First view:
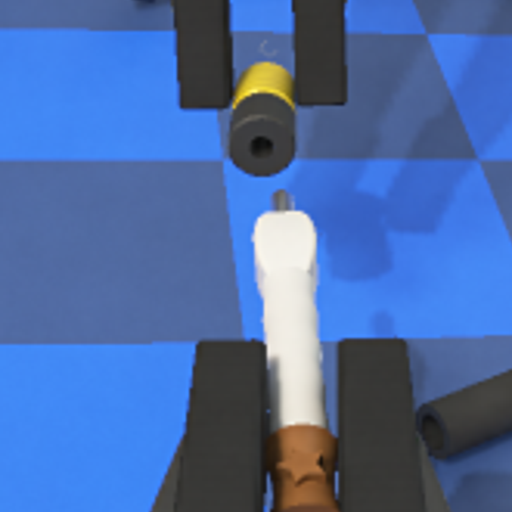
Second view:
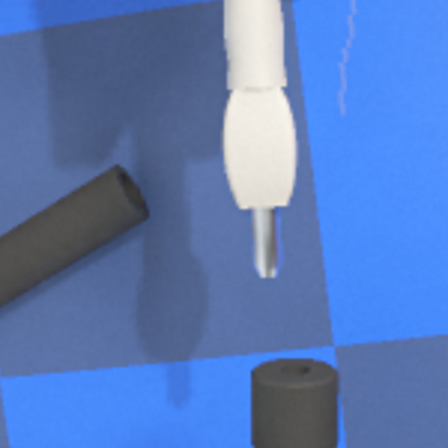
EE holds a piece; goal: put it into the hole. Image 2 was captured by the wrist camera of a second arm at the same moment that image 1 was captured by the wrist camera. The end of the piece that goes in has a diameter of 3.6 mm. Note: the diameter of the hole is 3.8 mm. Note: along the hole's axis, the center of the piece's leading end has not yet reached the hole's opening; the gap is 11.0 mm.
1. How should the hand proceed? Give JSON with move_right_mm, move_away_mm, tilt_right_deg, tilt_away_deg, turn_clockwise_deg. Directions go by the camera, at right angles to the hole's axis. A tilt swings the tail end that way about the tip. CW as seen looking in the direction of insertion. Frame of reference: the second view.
{"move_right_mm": 3.0, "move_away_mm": -2.7, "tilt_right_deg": 3, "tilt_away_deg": -6, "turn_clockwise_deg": 0}
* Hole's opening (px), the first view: (261, 147)
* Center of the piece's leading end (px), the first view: (281, 195)
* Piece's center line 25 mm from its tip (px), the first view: (289, 299)
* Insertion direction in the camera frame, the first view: [0.01, -0.42, 0.91]
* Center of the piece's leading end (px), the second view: (268, 276)
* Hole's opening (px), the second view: (294, 370)
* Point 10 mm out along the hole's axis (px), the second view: (294, 289)
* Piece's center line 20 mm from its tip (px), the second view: (258, 108)
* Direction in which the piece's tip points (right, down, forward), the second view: [0.06, 0.99, 0.13]
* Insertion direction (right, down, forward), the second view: [0.00, 0.97, 0.23]
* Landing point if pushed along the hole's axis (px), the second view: (269, 363)
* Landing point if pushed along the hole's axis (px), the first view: (282, 162)
